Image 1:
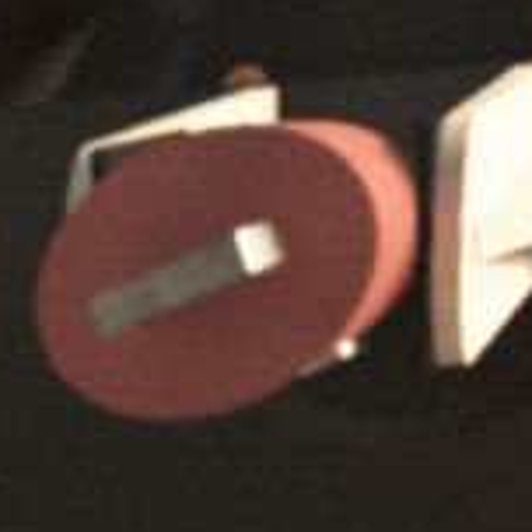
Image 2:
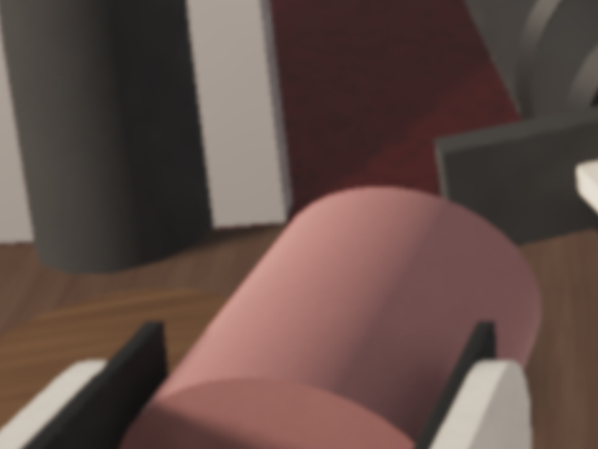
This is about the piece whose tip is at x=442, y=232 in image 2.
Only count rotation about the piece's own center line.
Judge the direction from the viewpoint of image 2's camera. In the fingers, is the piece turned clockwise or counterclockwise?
Clockwise
